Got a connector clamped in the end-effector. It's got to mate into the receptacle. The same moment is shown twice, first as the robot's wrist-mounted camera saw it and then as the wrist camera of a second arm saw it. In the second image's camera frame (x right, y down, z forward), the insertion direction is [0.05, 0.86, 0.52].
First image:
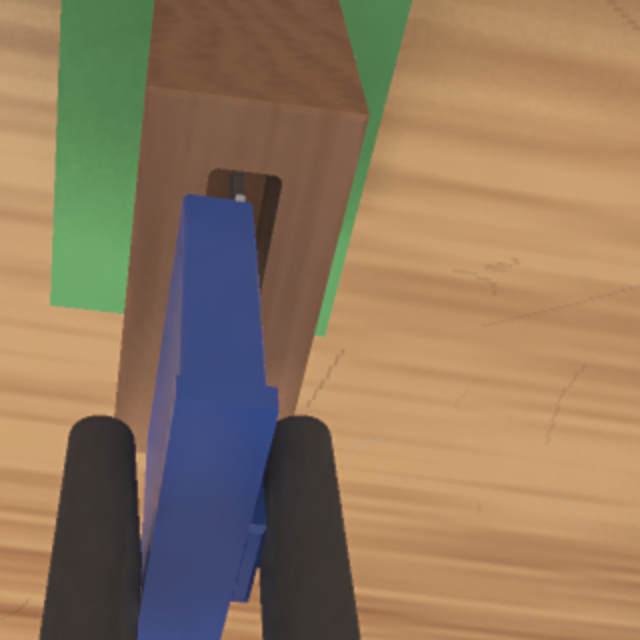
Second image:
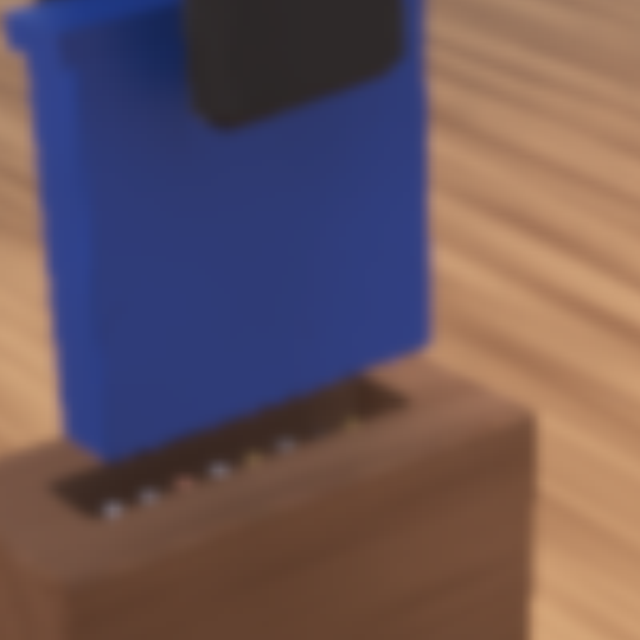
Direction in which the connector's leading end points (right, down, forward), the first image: [0.00, -0.68, 0.73]
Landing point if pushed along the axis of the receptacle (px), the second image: (255, 457)

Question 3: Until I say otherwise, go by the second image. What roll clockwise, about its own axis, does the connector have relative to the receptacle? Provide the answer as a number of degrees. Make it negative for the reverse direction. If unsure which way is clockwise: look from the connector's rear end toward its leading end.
1
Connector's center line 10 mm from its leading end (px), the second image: (243, 228)
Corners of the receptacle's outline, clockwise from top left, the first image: (209, 167), (284, 176), (234, 421), (173, 415)

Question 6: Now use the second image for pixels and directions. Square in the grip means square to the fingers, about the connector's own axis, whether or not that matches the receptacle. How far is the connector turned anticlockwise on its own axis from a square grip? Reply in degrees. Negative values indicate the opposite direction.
-8
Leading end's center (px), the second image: (252, 390)

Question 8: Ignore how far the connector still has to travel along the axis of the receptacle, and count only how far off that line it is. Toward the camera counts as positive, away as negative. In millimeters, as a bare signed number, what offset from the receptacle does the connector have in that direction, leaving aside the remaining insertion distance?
2.0

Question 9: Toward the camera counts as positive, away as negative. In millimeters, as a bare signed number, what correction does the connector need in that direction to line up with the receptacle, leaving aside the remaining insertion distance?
-2.0
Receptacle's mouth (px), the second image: (234, 442)
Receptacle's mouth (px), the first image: (223, 307)
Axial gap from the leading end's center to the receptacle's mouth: 4.3 mm
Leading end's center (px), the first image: (195, 332)
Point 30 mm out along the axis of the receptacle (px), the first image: (229, 586)
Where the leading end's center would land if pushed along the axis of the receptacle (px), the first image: (195, 301)
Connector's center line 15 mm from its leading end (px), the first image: (194, 458)
